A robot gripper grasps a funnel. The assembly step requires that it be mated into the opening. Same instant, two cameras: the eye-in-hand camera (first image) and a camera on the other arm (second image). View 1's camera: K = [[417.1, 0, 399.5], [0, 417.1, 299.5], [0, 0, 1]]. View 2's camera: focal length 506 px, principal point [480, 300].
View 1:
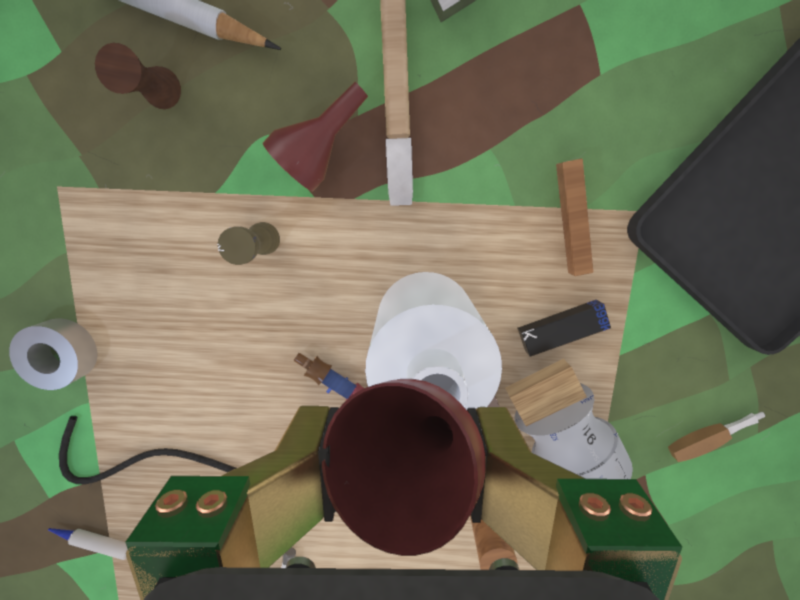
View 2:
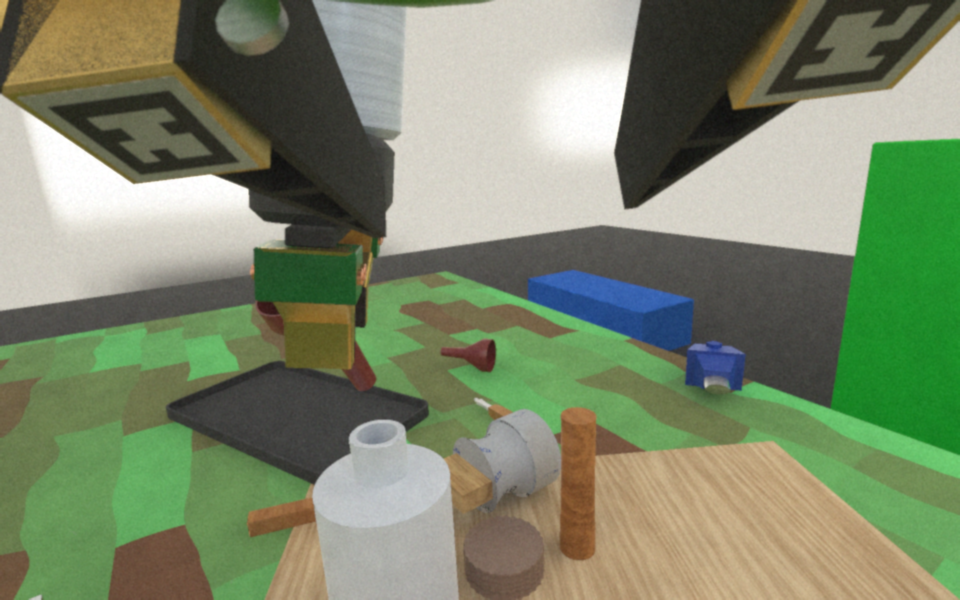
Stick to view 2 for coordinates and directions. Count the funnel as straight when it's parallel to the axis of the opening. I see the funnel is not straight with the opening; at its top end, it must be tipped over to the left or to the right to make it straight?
It must be tipped to the right.
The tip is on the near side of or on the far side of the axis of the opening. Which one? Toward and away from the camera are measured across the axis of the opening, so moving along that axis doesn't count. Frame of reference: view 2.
far side
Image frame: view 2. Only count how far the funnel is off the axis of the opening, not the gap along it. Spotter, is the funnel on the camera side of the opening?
No
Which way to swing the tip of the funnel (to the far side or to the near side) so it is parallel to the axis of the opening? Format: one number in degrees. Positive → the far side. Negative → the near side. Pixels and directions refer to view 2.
-18.4
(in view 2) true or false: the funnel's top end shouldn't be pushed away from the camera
false
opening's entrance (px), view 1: [437, 395]
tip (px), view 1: [455, 418]
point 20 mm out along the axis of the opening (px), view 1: [441, 419]
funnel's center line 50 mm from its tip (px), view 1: [411, 453]
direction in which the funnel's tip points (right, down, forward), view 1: [0.35, 0.08, 0.93]
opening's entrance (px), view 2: [377, 433]
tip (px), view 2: [366, 382]
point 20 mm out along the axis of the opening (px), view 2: [373, 395]
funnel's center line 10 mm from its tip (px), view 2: [357, 368]
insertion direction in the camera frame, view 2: [0.05, 0.96, 0.27]
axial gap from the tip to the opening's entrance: 25 mm
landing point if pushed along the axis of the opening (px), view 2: [371, 428]
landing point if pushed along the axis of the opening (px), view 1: [449, 388]
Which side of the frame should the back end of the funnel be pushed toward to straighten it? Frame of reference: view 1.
Right
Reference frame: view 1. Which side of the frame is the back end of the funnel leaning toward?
Left
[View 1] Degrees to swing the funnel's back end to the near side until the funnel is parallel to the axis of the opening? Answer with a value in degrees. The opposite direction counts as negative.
-22.1
